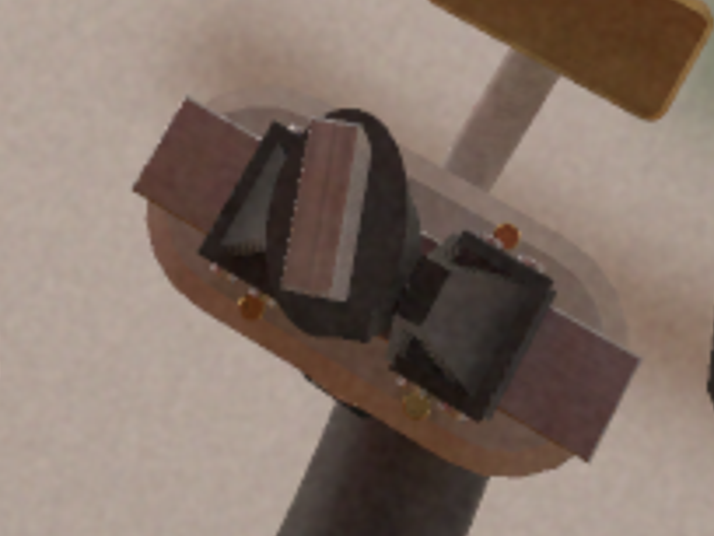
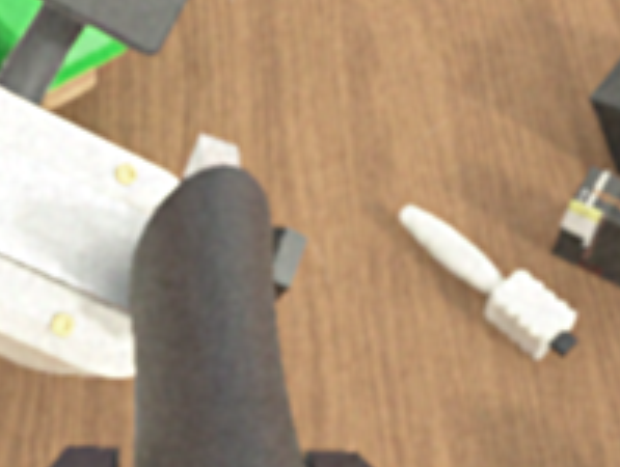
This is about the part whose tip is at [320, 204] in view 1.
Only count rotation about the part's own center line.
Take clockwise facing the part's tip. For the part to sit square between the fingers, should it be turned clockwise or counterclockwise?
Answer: clockwise
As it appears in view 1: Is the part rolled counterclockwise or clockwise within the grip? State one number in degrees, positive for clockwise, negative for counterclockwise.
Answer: -20
